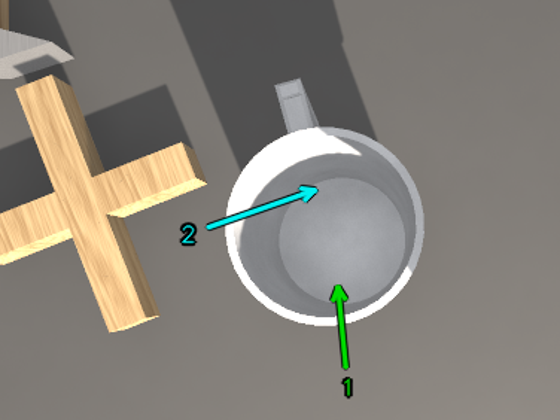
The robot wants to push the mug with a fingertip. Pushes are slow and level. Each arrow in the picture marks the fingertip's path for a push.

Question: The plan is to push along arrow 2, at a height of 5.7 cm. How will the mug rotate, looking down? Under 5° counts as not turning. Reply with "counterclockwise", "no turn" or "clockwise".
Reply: clockwise
